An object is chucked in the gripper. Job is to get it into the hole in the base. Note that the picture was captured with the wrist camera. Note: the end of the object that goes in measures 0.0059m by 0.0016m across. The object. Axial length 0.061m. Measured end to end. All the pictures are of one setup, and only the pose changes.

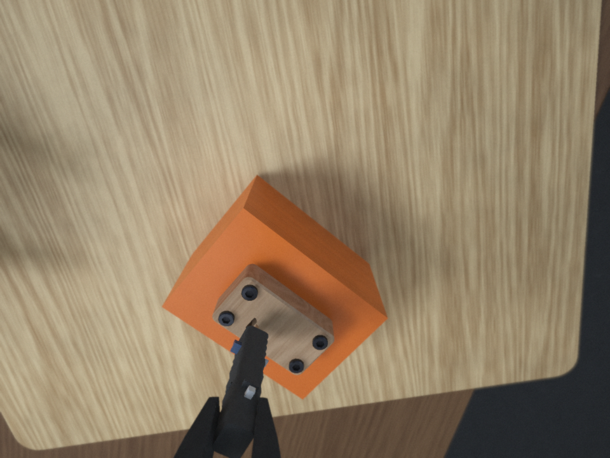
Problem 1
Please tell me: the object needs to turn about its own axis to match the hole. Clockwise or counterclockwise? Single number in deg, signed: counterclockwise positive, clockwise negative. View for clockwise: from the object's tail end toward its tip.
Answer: -11

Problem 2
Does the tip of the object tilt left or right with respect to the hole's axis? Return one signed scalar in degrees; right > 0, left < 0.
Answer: 1

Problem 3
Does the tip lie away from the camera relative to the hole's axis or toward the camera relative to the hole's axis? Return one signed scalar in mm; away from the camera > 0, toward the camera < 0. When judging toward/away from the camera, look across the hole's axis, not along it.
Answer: 1

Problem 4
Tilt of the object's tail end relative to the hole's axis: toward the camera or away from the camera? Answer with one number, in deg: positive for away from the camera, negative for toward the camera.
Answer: -2
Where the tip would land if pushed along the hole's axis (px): [255, 326]
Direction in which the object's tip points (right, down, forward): [-0.01, -0.32, 0.95]
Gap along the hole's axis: 2 mm

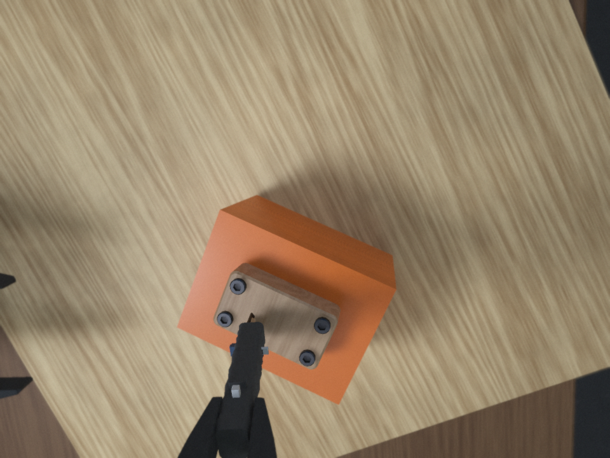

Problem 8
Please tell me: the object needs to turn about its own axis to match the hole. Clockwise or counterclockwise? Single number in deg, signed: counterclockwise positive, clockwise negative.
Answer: -25

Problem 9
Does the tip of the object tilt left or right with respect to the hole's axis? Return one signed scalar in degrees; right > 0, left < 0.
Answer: -10

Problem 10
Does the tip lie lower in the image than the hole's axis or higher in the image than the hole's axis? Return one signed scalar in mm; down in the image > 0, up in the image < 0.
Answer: 1

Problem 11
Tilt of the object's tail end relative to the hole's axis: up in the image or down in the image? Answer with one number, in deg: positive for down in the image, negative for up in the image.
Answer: 11
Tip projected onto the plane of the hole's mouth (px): [254, 322]
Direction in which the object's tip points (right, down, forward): [-0.01, -0.38, 0.92]
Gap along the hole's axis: 1 mm

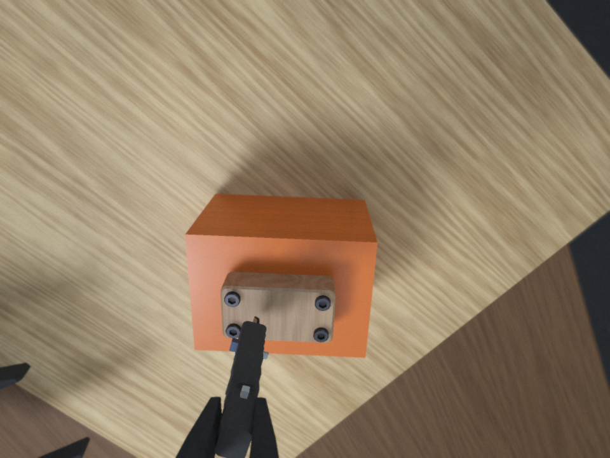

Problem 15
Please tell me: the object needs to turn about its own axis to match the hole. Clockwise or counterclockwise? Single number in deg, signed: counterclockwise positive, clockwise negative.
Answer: 15

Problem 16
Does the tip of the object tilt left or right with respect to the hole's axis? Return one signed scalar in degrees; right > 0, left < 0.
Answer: -2

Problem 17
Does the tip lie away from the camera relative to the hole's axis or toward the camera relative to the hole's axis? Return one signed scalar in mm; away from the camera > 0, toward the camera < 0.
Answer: -4
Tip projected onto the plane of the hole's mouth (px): [256, 315]
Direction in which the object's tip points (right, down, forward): [-0.01, -0.38, 0.92]
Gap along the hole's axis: 6 mm

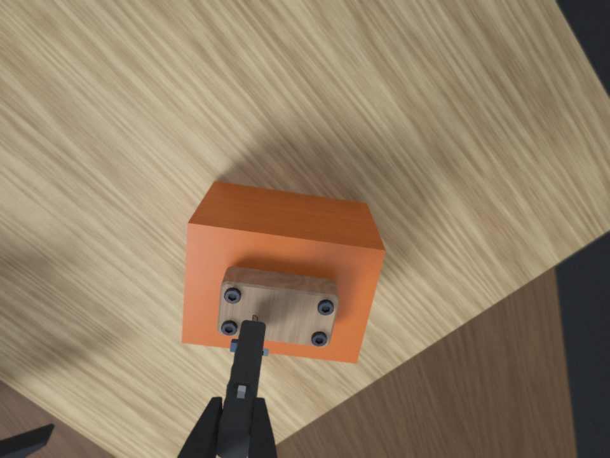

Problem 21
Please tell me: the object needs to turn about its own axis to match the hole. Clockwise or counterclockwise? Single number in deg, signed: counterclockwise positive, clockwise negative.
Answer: 0

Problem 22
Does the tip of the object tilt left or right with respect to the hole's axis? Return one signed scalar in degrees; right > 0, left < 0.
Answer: 0

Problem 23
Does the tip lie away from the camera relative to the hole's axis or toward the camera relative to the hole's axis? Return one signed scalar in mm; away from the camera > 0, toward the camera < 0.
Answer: 0

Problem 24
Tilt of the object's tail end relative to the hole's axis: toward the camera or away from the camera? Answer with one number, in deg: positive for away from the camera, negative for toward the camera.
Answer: 0
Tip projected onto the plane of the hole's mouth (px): [254, 320]
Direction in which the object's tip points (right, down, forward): [-0.01, -0.40, 0.92]
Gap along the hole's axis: 0 mm

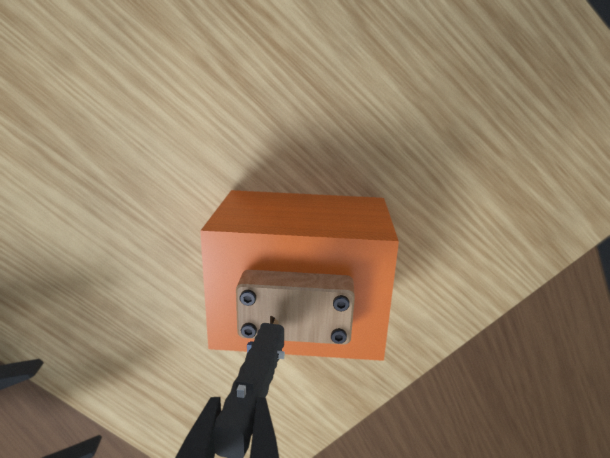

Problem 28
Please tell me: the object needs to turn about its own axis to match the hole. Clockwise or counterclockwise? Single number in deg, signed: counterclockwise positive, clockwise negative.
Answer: 0

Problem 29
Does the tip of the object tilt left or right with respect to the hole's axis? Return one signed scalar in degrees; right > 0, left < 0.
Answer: 6
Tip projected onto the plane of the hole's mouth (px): [277, 322]
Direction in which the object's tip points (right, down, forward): [0.17, -0.37, 0.91]
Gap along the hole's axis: 2 mm
